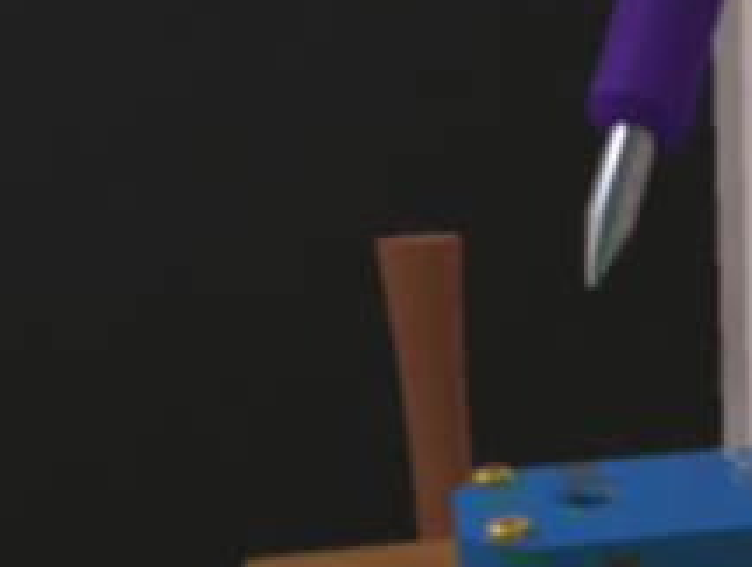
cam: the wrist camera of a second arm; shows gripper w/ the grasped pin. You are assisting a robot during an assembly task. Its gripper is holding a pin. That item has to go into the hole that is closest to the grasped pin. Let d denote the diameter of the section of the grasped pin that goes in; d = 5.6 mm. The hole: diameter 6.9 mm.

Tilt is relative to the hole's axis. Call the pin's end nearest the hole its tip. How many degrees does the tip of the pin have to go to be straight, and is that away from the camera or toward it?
26.0°, away from the camera
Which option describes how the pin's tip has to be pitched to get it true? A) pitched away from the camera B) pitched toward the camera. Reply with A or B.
A
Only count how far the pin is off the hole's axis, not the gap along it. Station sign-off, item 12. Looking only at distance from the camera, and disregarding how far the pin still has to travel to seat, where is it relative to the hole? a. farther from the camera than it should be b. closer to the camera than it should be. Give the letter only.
a
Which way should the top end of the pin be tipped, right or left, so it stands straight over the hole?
It should be tipped left.
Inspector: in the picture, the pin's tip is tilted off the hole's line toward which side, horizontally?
Left
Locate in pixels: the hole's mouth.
x=586, y=495
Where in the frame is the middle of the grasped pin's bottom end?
x=590, y=287
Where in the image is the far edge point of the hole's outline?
x=586, y=487
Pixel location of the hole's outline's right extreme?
x=615, y=493
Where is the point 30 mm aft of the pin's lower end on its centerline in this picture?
x=656, y=52
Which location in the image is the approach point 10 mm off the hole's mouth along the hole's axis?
x=581, y=413
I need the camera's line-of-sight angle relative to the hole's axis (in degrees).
73.9°
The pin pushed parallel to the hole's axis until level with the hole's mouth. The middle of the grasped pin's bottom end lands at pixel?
x=602, y=488
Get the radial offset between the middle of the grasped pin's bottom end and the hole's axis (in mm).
3 mm
